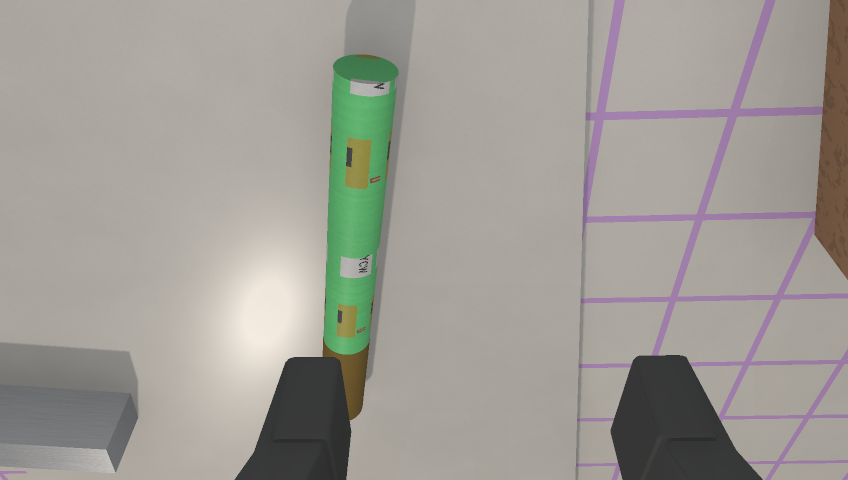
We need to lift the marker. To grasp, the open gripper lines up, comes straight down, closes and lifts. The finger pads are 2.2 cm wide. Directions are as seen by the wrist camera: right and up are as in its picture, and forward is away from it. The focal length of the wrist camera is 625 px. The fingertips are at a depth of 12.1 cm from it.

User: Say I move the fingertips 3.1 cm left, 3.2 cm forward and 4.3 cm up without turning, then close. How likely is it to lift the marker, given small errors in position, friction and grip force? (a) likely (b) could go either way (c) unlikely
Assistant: c

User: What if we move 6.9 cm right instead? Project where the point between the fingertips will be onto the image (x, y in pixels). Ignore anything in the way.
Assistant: (841, 396)
